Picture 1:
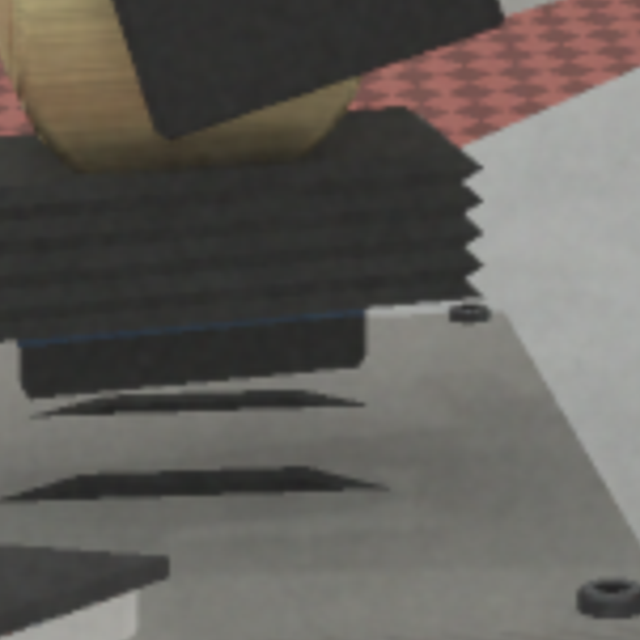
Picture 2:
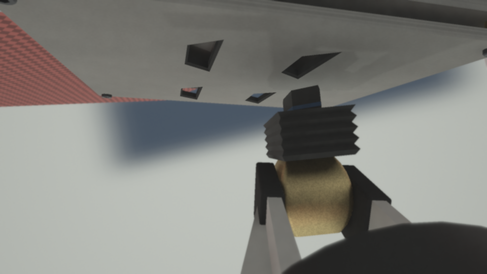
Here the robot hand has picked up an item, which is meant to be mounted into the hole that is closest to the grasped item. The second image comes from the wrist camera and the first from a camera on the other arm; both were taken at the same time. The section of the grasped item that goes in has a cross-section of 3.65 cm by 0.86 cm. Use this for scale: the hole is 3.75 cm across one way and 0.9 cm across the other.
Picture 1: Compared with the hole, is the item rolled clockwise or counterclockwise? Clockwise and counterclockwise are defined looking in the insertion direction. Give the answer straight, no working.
Counterclockwise

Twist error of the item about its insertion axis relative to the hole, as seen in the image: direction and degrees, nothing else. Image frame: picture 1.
counterclockwise 11°

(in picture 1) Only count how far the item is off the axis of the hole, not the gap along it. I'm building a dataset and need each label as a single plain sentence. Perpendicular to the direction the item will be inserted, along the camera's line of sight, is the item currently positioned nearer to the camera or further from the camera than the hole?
It is positioned further from the camera.

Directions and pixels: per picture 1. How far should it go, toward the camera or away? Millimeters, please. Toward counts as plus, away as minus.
+2.6 mm

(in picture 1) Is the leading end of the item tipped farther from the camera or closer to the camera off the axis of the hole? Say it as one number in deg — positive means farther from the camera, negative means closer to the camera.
8

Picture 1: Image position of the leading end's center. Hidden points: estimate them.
[190, 371]

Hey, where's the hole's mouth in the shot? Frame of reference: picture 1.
[191, 482]

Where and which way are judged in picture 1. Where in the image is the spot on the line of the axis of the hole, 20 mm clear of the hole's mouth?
[185, 294]

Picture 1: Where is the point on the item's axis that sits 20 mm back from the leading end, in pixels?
[182, 188]

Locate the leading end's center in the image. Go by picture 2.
[297, 94]

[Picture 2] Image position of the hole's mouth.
[303, 66]

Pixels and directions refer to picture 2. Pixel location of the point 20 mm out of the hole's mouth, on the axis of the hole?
[302, 116]

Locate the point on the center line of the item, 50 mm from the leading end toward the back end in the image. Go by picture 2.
[310, 222]

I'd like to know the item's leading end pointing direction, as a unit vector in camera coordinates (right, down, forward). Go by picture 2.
[-0.10, -0.99, 0.03]

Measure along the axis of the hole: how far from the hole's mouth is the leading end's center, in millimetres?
11.4 mm

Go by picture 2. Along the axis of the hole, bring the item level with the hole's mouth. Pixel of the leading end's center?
[297, 65]

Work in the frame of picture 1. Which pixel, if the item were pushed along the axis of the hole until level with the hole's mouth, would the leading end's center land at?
[193, 476]

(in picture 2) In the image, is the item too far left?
Yes

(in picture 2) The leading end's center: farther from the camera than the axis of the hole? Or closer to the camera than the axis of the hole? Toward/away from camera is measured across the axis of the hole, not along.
Closer

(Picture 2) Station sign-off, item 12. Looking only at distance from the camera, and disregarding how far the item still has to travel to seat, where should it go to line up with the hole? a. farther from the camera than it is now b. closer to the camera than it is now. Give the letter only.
a
